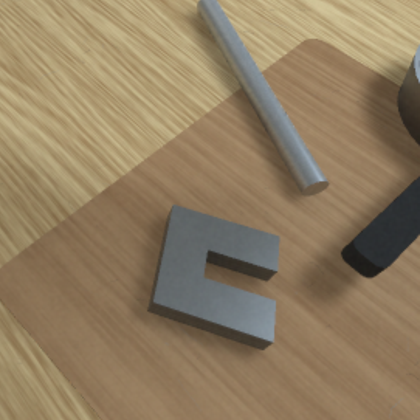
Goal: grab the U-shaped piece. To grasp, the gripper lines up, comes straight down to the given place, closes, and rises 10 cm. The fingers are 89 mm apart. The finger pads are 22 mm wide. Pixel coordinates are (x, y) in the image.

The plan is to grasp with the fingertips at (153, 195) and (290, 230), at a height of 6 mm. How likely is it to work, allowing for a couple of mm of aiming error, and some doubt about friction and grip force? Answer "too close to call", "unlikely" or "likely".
unlikely
